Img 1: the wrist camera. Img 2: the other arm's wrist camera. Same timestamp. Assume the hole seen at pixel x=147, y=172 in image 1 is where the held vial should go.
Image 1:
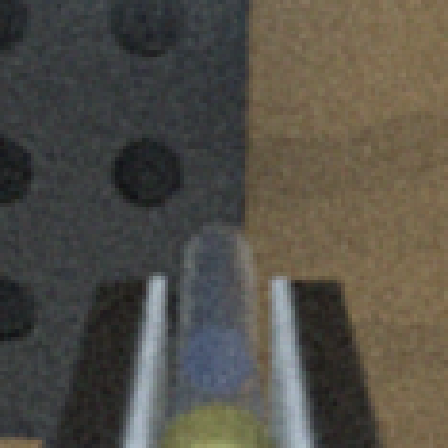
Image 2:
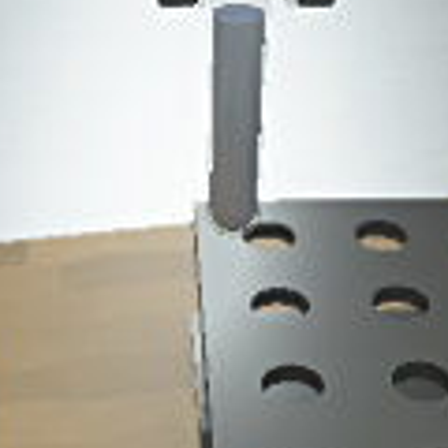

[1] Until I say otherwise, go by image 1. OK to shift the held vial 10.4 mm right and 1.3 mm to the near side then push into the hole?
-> No. That move goes the wrong way. Shift the held vial 10.4 mm left and 1.3 mm to the near side. Then slide it straight in.
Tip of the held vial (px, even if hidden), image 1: (218, 248)
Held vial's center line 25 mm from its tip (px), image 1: (218, 321)
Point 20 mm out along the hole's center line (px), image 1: (139, 211)
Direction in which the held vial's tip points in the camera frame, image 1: [0.03, -0.36, 0.93]
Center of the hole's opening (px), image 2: (292, 384)
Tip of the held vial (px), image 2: (232, 232)
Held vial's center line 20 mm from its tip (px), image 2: (236, 114)
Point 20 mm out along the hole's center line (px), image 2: (299, 285)
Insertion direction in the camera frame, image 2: [-0.04, 0.77, 0.64]
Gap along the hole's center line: 28.5 mm
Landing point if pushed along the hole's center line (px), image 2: (228, 377)
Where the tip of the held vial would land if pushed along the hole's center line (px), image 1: (218, 187)
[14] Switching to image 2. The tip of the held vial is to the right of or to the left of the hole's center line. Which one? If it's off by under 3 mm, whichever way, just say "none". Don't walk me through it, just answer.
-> Left
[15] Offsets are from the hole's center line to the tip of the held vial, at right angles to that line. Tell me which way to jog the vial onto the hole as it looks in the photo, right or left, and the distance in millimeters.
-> Right, 10.5 millimeters
